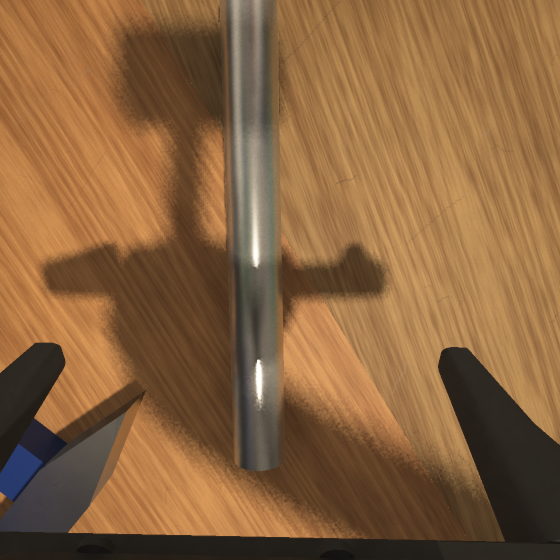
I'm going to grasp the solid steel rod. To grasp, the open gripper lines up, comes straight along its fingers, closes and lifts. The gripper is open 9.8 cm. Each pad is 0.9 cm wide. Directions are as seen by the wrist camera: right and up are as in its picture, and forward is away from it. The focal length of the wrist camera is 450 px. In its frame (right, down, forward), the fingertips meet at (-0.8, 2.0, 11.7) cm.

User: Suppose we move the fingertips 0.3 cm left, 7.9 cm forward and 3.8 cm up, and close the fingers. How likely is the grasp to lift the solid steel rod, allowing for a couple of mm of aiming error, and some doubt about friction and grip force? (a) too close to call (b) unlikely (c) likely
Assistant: c
